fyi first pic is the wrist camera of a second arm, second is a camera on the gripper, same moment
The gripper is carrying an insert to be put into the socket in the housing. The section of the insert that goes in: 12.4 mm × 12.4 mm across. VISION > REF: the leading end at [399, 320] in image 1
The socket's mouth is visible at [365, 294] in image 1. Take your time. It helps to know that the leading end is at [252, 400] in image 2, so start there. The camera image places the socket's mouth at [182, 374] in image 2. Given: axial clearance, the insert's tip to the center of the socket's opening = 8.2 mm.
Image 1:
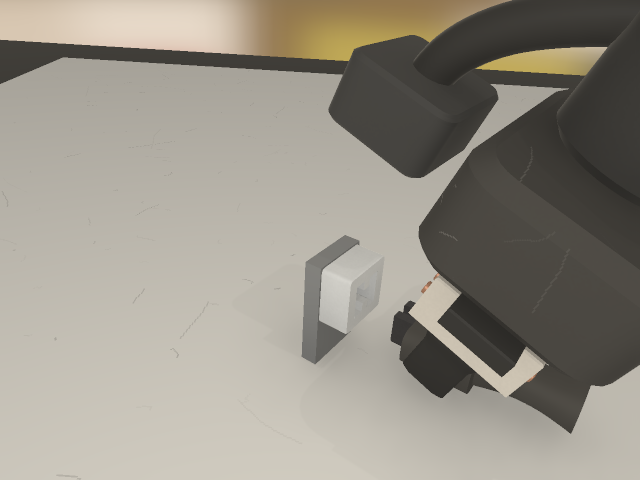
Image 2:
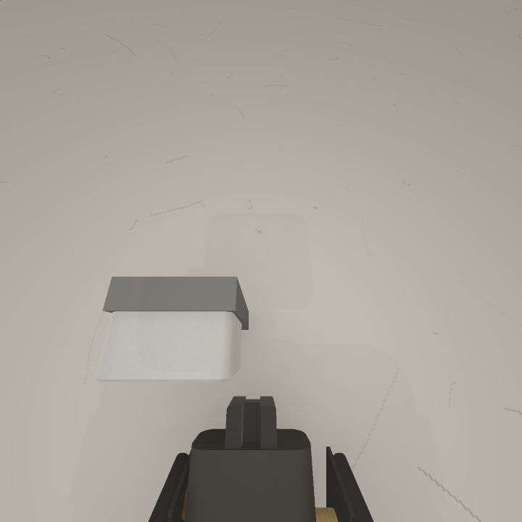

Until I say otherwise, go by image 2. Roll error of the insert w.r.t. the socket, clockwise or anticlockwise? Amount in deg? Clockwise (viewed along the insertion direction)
0°

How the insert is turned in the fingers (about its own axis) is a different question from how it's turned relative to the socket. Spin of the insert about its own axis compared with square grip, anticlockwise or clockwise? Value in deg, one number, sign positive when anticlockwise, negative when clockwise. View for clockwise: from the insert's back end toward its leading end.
0

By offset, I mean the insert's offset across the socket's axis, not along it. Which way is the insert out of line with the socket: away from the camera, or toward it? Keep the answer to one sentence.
It is out of line away from the camera.
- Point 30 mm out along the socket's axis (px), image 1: [442, 329]
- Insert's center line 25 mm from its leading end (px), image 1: [459, 348]
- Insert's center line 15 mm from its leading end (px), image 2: [251, 470]
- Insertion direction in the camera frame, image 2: [0.00, -0.93, 0.38]
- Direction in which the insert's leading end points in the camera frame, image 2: [0.00, -0.93, 0.38]
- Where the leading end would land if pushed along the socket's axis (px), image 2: [252, 367]
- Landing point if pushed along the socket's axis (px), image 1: [381, 311]
